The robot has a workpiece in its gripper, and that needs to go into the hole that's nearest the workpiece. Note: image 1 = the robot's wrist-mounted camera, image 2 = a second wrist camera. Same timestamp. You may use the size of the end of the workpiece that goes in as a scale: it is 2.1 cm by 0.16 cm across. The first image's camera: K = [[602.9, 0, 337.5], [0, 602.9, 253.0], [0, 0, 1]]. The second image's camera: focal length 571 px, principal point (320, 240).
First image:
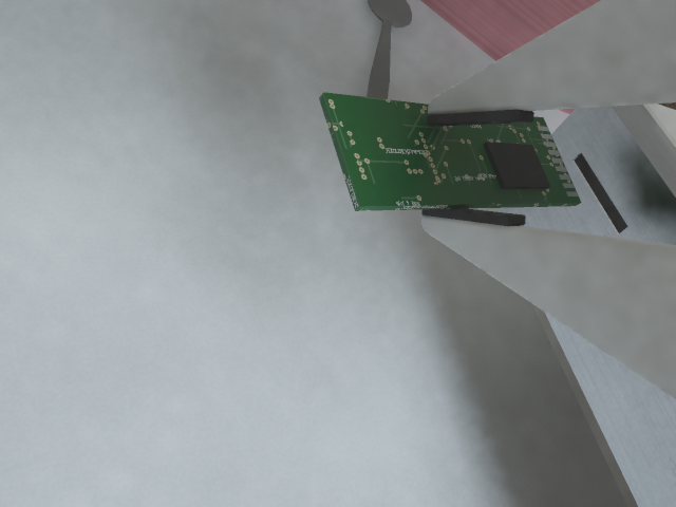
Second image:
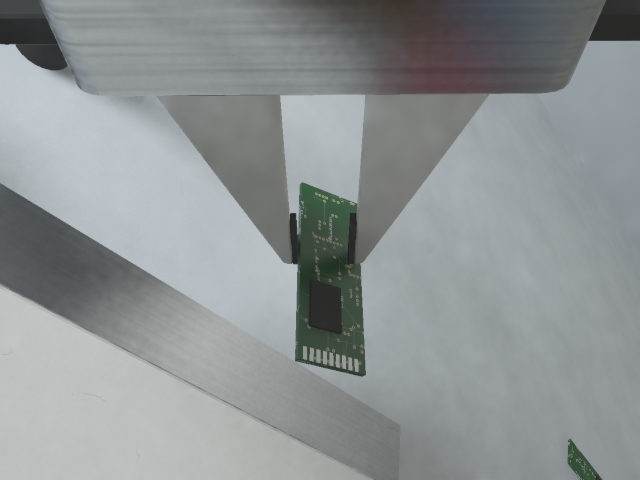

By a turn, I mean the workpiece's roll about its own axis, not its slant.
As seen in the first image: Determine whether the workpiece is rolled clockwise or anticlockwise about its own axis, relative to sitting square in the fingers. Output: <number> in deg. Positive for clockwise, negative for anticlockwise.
-32

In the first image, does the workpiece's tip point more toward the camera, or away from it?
away

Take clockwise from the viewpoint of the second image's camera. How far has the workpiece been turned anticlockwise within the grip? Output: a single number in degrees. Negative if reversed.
-32

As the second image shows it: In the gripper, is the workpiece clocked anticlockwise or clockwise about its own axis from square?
clockwise
